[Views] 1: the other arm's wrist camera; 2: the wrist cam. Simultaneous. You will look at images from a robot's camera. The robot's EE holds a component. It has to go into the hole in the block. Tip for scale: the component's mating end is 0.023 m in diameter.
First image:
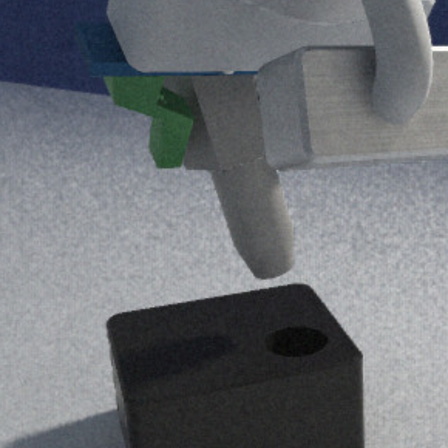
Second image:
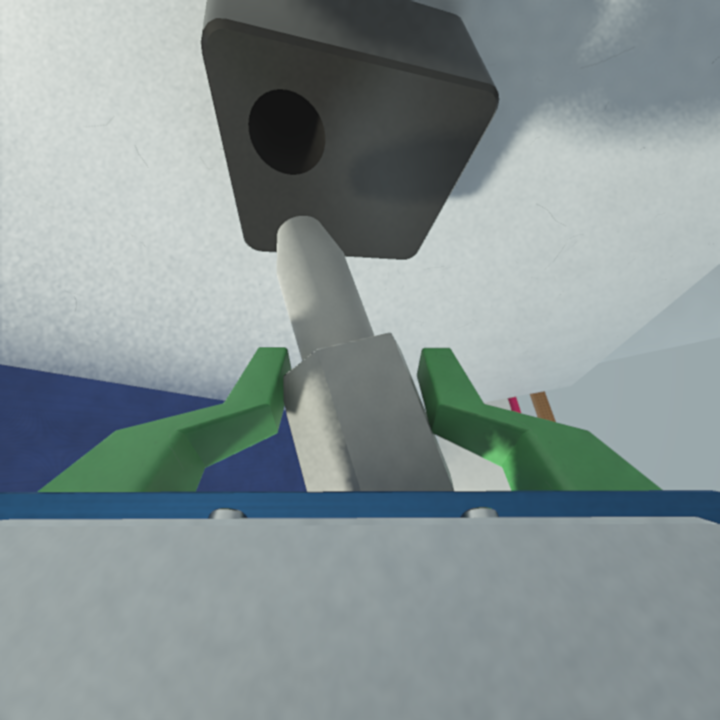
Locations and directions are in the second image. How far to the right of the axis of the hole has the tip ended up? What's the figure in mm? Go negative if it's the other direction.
+2.2

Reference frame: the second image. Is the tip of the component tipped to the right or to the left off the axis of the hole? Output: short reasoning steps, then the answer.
Tip at (300,235)
50 mm back along its center line: (346,370)
If it were straight, that would be at (309,373)
The difference has a component of 37.5 px to the right
At about 3.51 px/mm, that's 37.5 / 3.51 = 10.7 mm
Its back end leans asin(10.7 / 50) = 12° that way, so its tip points to the left
Answer: Left

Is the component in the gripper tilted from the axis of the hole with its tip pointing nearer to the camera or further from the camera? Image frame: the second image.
Nearer

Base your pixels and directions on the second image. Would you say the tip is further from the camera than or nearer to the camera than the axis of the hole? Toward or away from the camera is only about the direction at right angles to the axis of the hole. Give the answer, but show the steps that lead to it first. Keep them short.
The second image: tip at (300,235), hole at (288,137)
The first image: tip at (273,268), hole at (296,341)
Let g be the gap along the axis, d the offset away from the second image's camera, and s the offset to the right in the second image
s ≈ 2.2 mm
In the second image it looks 25.3 mm out along the axis: 0.5 g + 0.87 d - 0.02 s = 25.3
In the first image it looks 27.5 mm out along the axis: 0.88 g + 0.45 d - 0.14 s = 27.5
Solving: g = 23.7 mm, d = 15.5 mm
Answer: Further
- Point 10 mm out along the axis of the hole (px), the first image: (294,317)
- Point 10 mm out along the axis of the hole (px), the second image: (289,158)
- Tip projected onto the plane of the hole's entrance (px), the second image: (297,186)
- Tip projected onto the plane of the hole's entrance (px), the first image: (277,324)

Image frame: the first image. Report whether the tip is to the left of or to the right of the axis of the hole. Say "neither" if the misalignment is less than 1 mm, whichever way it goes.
Left

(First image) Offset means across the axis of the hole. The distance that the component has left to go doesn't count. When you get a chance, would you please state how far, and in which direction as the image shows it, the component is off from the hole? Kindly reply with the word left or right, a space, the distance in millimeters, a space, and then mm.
left 6.7 mm
